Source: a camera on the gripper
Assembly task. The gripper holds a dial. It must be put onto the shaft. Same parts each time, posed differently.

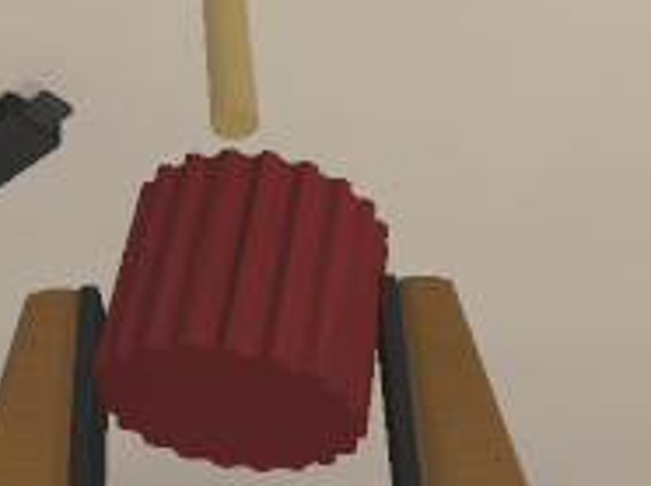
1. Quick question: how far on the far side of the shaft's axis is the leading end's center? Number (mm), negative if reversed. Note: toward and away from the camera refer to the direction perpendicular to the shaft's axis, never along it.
0.5

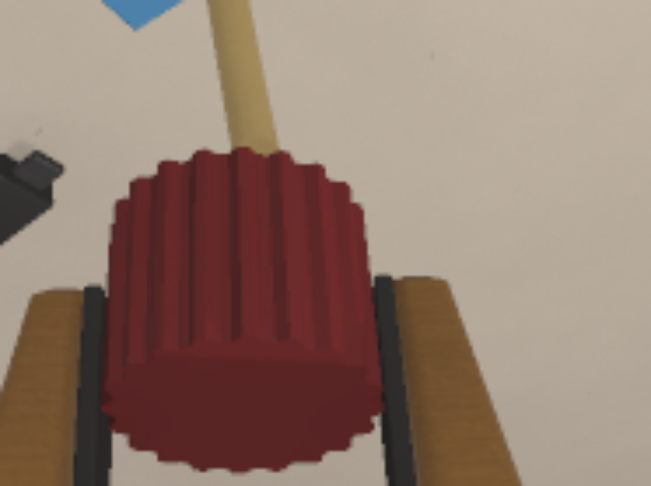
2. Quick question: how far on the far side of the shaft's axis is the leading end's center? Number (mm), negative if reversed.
-2.1

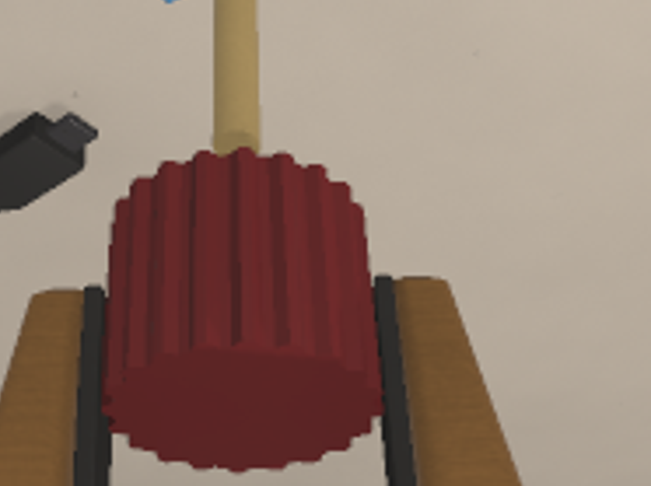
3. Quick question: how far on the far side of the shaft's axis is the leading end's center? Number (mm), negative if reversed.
-0.1
